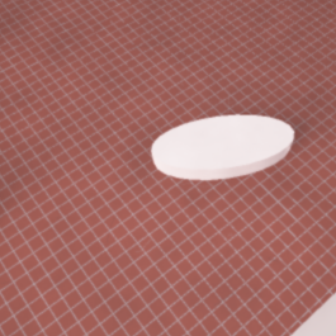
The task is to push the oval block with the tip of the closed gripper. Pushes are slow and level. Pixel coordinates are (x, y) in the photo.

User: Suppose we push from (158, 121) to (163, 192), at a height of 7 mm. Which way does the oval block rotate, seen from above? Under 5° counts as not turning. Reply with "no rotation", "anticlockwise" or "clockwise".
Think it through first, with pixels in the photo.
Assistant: In the photo, it goes mostly down.
The center of mass is at (223, 147).
The push's line passes left of the center of mass.
Pushing down, left of the center of mass, turns it counterclockwise.
Answer: anticlockwise
